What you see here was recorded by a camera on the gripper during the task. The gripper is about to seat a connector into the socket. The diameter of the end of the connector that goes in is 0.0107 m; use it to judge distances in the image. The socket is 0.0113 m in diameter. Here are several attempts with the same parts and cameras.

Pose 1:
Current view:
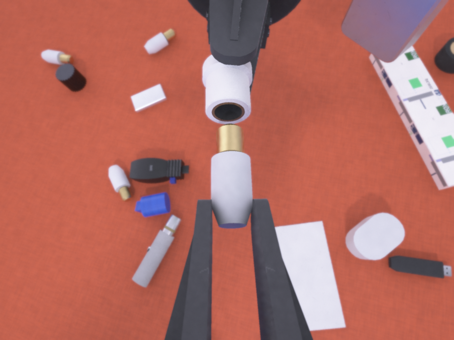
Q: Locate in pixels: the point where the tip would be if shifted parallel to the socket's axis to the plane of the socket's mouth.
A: (229, 114)

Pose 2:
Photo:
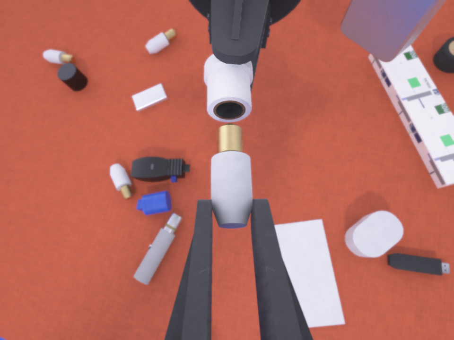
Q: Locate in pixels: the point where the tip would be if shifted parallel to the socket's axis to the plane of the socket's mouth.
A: (229, 110)

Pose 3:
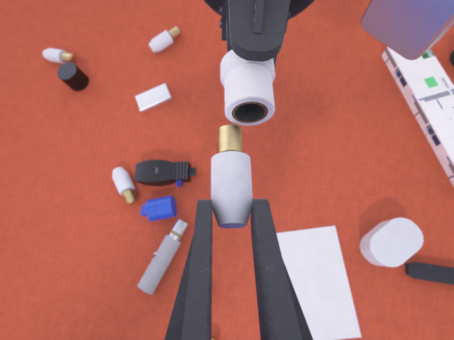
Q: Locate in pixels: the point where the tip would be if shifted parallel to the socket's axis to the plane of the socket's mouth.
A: (229, 127)

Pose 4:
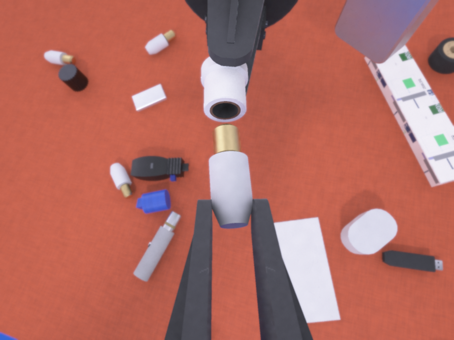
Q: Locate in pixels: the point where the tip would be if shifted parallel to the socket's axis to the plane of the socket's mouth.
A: (225, 105)

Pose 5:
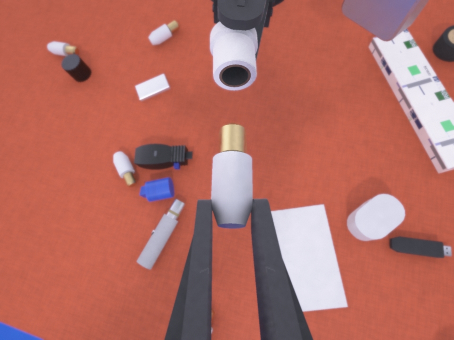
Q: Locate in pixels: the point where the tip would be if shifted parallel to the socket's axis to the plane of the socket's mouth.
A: (231, 81)

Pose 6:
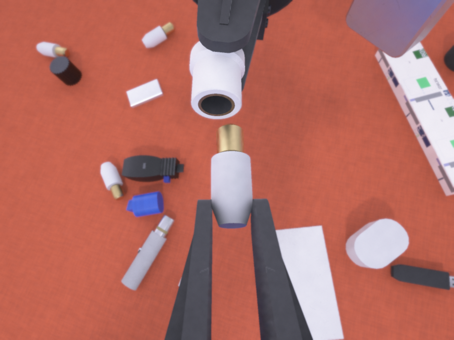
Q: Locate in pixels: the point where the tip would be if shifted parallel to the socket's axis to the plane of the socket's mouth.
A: (229, 123)
